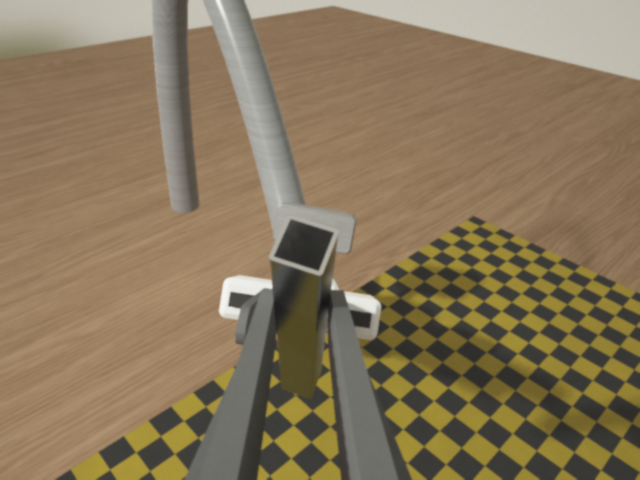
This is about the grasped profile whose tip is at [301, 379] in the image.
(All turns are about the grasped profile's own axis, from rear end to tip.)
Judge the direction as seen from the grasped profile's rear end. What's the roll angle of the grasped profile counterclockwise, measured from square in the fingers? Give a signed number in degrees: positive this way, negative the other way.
-19.0
